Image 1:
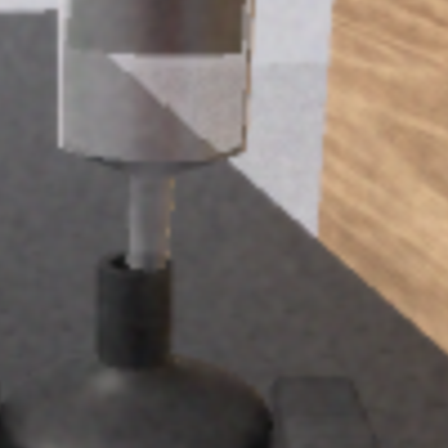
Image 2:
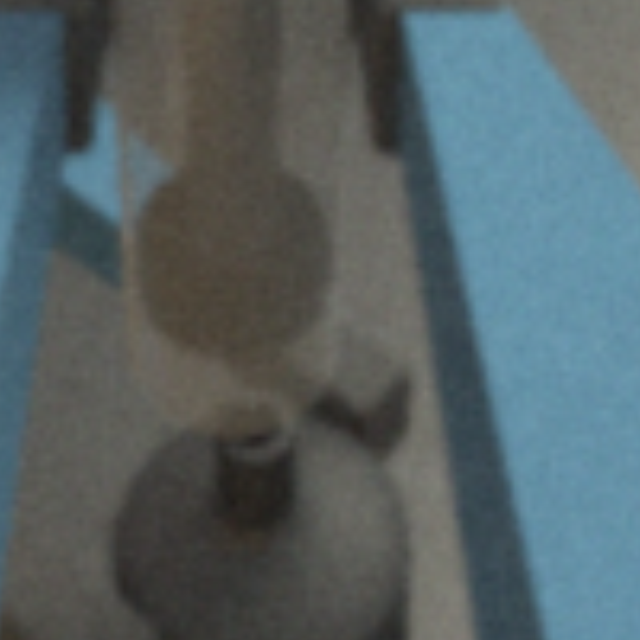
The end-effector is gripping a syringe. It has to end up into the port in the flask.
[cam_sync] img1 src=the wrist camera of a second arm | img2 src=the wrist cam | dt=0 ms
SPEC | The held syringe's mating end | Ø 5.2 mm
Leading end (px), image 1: (147,265)
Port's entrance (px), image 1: (134,263)
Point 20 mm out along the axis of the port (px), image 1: (135,85)
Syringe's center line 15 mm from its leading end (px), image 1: (152,130)
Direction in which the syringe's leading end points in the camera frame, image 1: [-0.03, 0.96, 0.29]
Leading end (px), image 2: (232,422)
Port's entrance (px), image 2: (253,424)
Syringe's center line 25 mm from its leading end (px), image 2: (232,266)
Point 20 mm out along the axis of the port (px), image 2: (245,289)
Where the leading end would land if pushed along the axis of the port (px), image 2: (232,424)
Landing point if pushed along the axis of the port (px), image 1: (147,268)
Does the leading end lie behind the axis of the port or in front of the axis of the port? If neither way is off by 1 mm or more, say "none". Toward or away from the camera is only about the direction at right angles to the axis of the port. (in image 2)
none
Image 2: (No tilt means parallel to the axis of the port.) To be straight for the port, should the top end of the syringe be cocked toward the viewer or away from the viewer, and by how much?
Away from the viewer, 4°
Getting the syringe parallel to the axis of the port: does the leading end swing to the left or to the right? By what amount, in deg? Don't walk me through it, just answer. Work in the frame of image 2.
2 deg right
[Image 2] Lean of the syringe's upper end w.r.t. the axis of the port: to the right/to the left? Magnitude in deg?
2 deg right
